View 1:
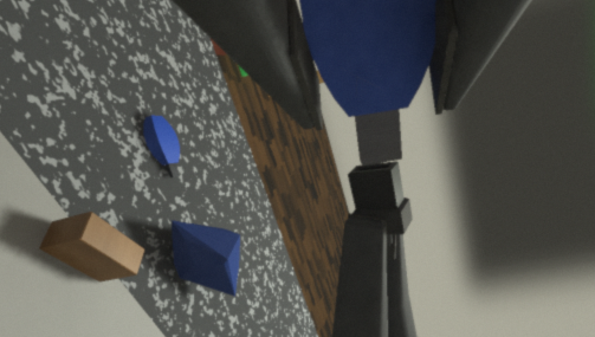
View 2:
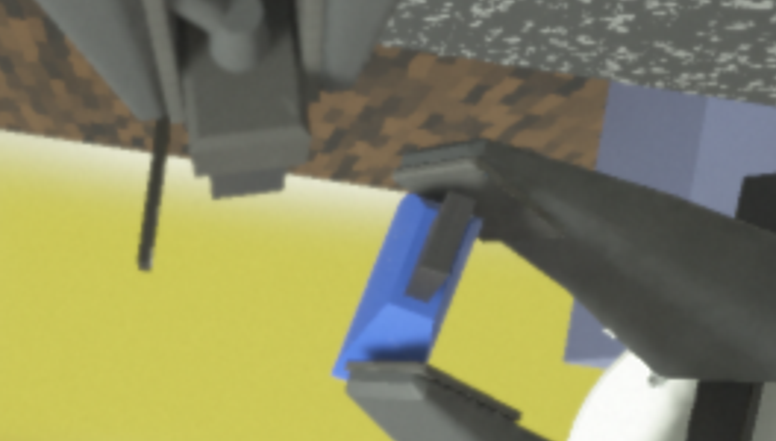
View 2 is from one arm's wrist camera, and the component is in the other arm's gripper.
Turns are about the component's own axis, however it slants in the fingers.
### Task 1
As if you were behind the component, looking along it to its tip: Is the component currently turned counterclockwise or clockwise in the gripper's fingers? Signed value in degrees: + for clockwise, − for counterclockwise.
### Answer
-7

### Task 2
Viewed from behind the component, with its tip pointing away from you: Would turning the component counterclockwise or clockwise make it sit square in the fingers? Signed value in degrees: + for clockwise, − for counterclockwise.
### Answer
+7

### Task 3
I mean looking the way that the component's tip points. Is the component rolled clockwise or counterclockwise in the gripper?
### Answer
counterclockwise

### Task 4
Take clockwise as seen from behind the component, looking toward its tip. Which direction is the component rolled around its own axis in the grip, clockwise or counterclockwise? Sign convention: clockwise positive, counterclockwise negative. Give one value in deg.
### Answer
-7
